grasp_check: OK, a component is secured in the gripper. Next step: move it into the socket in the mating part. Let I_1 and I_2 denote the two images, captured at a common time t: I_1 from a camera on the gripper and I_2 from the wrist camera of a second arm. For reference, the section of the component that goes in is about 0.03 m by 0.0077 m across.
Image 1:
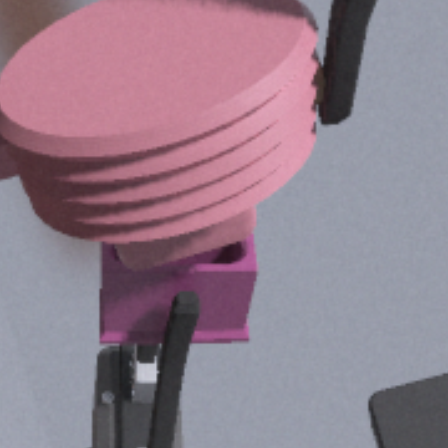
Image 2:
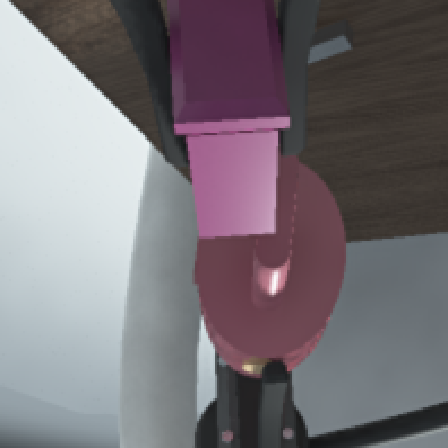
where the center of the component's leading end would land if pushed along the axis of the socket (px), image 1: (185, 279)
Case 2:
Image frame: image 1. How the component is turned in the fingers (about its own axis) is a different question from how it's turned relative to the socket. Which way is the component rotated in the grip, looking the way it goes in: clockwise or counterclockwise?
counterclockwise
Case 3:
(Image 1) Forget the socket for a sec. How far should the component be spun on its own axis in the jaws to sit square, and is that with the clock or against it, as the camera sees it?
9.0 degrees with the clock
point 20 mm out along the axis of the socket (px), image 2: (233, 229)
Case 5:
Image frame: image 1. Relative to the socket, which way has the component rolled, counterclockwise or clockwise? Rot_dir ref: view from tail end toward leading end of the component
counterclockwise
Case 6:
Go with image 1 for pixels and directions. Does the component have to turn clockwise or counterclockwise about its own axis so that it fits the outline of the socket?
clockwise
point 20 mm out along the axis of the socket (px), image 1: (183, 182)
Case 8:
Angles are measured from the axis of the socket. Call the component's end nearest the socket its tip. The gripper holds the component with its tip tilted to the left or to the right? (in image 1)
The tip is tilted to the right.
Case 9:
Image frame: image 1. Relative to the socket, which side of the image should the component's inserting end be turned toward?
Left
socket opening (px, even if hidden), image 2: (230, 162)
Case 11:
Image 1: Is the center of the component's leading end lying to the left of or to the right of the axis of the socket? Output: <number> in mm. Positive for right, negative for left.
2
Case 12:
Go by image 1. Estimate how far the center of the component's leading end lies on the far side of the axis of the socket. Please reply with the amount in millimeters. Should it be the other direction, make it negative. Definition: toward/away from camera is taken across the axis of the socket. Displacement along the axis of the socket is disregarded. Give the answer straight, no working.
-9
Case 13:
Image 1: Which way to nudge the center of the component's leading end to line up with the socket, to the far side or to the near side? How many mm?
far side, 9 mm
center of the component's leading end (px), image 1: (188, 242)
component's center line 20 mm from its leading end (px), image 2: (272, 249)
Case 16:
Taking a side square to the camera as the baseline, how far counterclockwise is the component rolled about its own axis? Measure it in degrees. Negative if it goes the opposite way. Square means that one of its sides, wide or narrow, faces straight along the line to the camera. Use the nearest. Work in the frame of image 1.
4.7
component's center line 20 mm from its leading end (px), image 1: (173, 170)
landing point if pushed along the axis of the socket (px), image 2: (279, 163)
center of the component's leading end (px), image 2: (277, 207)
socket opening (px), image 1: (178, 246)
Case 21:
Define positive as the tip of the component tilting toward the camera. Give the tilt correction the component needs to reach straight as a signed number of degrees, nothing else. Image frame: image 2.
-11.9
